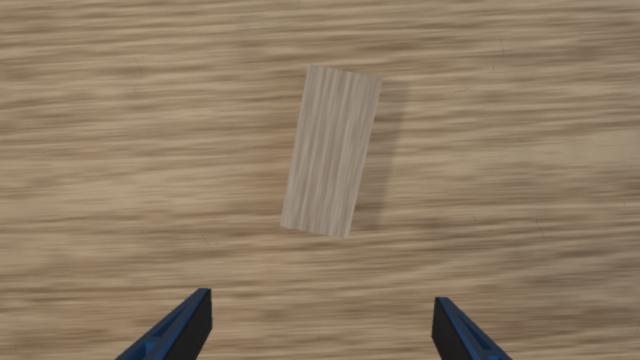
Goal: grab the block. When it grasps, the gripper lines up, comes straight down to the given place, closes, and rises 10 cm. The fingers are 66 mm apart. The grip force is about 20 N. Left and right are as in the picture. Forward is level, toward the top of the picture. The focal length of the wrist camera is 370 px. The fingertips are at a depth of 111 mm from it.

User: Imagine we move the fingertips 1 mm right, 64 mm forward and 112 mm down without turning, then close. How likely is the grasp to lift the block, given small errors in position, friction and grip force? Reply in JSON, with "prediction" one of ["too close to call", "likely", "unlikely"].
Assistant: {"prediction": "likely"}

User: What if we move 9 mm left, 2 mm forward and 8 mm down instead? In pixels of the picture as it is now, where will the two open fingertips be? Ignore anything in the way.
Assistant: (192, 288) and (398, 296)

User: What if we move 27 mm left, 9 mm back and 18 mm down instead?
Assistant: (153, 302) and (339, 309)

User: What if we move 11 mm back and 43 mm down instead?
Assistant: (244, 277) and (403, 282)

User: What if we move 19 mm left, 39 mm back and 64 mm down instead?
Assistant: (218, 310) and (352, 315)
